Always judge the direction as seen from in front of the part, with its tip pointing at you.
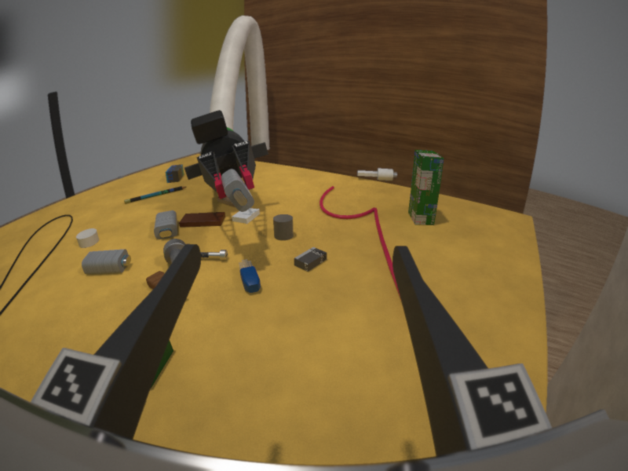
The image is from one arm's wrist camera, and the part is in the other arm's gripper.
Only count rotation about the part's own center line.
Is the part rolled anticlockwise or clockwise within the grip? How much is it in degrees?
19° anticlockwise
